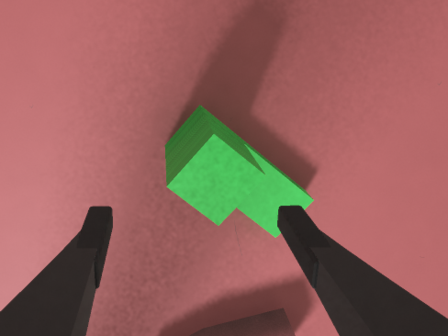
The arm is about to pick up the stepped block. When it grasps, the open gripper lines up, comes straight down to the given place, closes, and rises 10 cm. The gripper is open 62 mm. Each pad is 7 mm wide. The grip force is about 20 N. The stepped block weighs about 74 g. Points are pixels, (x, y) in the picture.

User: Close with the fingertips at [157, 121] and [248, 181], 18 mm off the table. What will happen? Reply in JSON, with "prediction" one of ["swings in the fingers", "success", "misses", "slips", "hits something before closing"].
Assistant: {"prediction": "success"}
